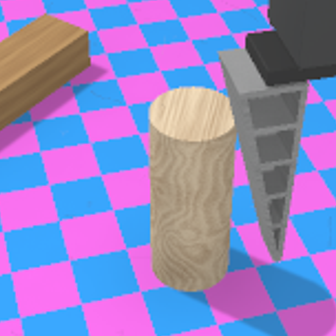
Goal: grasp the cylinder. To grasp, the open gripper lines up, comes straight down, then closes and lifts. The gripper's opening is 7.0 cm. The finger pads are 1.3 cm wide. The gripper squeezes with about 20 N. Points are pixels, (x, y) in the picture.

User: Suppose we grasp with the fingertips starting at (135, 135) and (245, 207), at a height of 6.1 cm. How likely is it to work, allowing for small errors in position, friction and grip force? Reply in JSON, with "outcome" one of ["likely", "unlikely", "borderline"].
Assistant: {"outcome": "likely"}
